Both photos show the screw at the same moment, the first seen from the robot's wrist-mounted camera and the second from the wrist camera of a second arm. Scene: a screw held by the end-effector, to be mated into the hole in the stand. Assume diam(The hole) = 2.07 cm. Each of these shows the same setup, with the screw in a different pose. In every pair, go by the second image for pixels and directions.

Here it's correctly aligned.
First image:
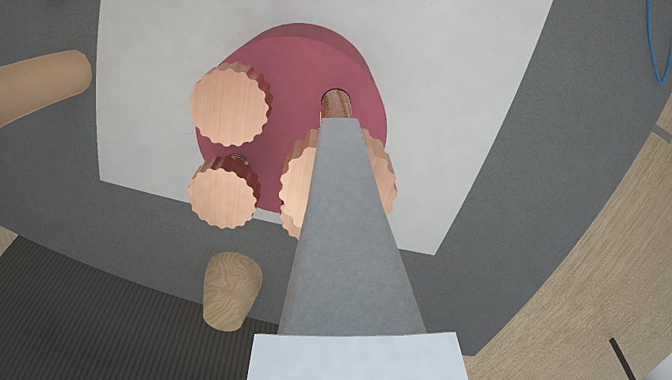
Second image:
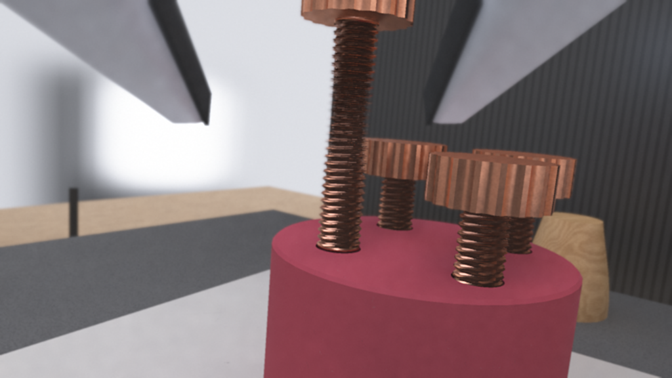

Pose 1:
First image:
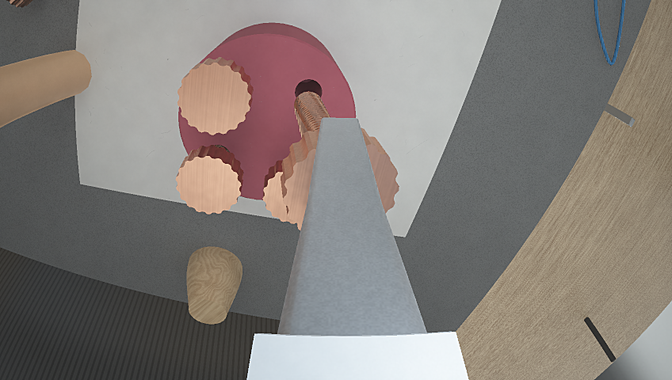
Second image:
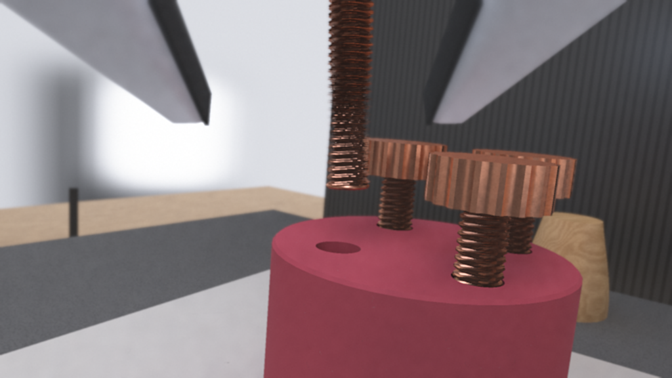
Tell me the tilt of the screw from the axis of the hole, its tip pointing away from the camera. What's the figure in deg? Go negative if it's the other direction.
-1

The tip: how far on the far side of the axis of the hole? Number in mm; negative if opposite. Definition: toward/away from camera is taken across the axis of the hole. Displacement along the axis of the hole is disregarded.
0.1

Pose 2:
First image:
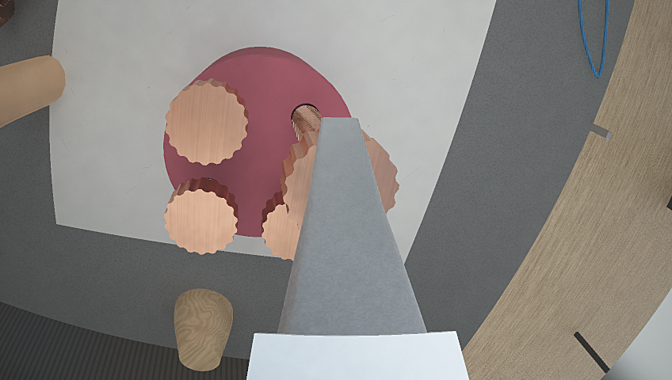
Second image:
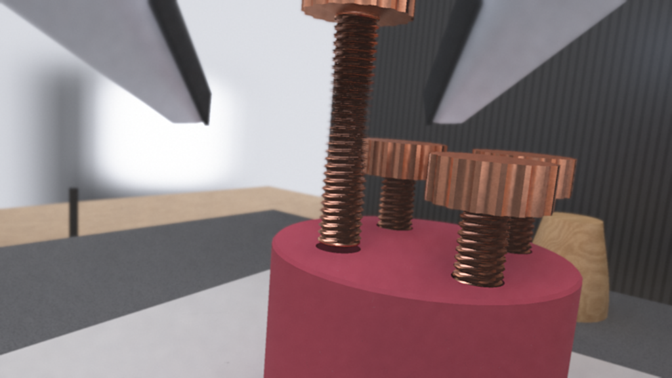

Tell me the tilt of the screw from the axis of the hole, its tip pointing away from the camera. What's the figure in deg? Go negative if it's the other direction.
0

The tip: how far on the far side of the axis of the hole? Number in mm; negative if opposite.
0.1

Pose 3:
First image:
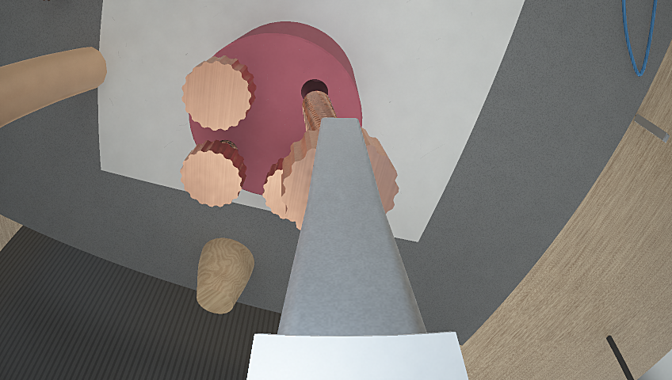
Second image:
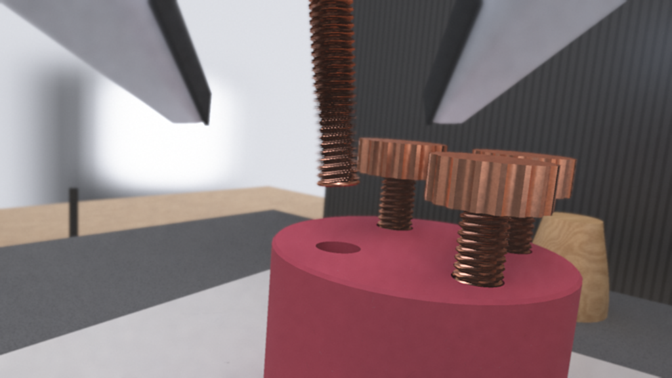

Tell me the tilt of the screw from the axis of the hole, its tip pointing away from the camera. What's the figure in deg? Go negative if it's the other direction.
-2

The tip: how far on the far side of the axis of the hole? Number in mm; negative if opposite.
0.6

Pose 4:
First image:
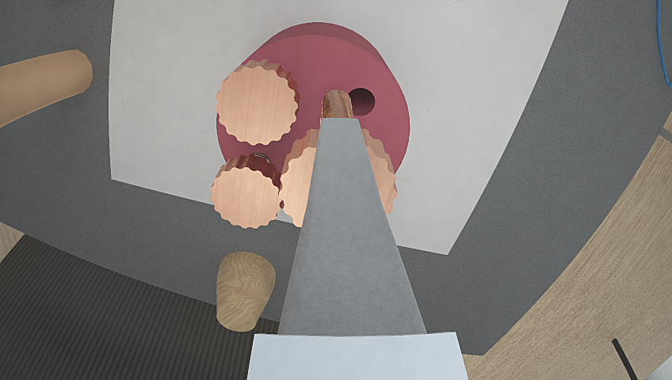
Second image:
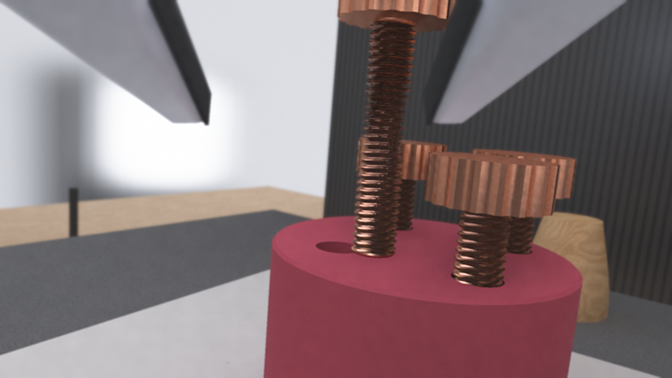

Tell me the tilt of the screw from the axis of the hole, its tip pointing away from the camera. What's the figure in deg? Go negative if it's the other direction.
0

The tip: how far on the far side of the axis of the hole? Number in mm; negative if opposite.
-3.7

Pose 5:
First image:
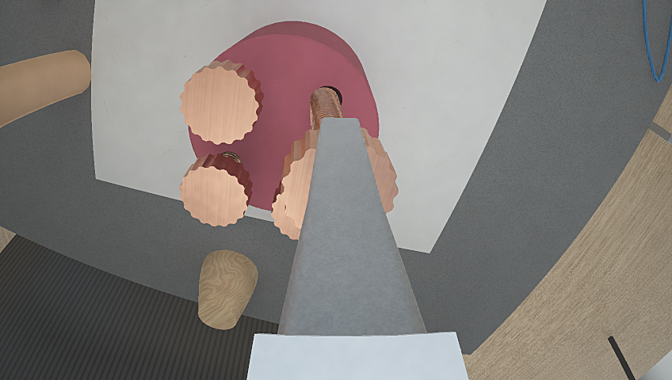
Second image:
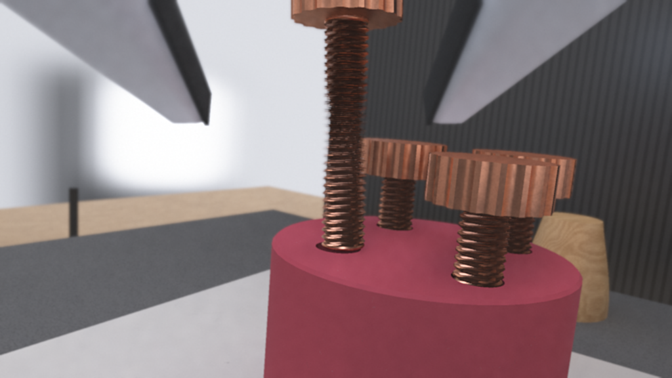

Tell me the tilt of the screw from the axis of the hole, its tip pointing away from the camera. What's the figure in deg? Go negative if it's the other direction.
-2

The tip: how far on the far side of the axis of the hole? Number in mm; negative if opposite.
-0.8
